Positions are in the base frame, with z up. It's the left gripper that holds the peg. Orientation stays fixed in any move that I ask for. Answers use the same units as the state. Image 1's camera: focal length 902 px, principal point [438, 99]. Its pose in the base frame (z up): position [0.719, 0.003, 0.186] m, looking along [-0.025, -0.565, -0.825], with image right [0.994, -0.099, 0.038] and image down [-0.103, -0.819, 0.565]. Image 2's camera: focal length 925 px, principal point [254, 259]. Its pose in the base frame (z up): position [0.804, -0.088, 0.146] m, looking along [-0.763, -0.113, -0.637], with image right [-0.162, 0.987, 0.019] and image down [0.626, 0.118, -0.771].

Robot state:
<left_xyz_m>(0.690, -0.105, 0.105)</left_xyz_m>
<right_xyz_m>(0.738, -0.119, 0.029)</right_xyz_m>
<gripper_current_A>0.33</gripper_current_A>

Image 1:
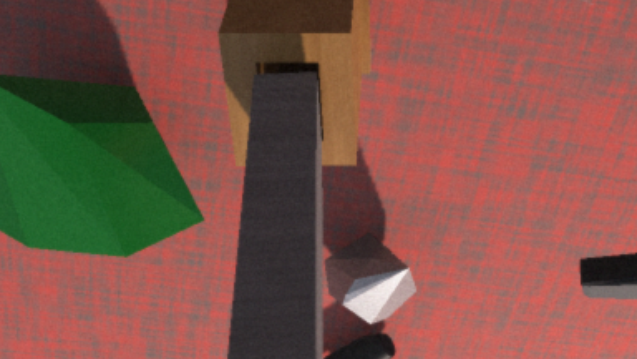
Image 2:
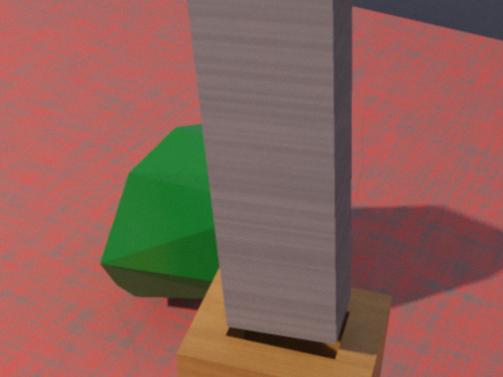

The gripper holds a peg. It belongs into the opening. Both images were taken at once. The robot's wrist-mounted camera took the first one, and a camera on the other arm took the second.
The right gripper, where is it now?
(0.738, -0.119, 0.029)

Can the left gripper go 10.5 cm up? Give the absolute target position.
(0.690, -0.105, 0.210)
